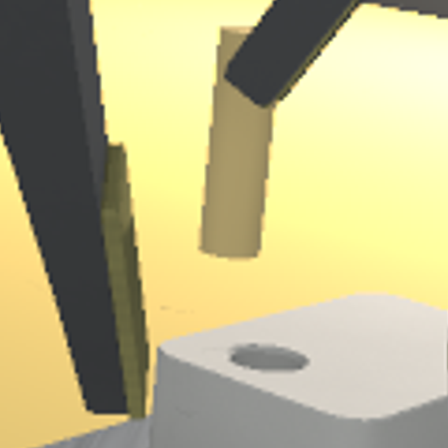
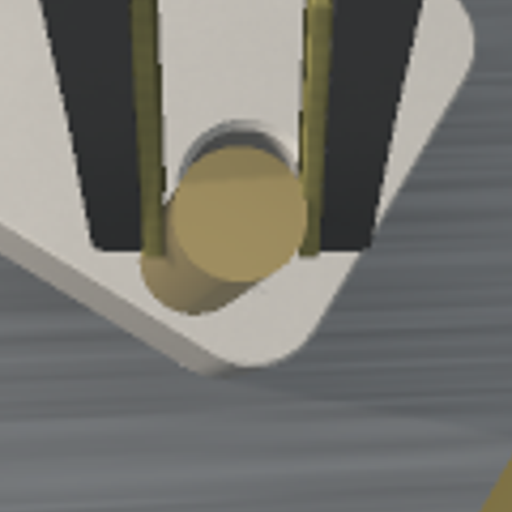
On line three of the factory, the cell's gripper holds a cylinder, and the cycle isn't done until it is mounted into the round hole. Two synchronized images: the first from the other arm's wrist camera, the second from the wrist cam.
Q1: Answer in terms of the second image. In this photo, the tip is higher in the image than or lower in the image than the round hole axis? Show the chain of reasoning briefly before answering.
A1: Tip at [194, 260], round hole at [246, 188]
Gap along the axis ≈ 13.3 mm
Pushed straight in, it lands at [179, 275]
Its miss has a component of 87.7 px toward the bottom of the picture
Scale that way ≈ 11.31 px/mm
Offset = 87.7 / 11.31 = 7.8 mm
=> Lower
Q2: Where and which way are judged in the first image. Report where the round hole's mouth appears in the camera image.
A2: [266, 357]
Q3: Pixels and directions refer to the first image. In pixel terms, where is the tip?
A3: [229, 251]
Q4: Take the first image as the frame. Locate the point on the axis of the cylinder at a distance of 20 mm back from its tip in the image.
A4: [243, 112]
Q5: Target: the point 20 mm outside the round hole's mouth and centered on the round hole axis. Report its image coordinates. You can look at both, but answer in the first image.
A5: [282, 222]
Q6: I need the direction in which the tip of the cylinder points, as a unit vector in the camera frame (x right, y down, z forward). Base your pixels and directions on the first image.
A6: [-0.11, 0.93, 0.35]
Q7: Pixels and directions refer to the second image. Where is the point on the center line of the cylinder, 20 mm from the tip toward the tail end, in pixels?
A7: [221, 232]
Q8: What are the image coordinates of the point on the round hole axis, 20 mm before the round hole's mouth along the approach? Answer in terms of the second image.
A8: [277, 154]
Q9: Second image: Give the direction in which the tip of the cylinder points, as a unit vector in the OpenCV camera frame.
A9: [-0.11, 0.08, 0.99]
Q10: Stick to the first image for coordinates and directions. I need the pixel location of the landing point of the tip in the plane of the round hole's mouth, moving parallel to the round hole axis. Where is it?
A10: [220, 338]
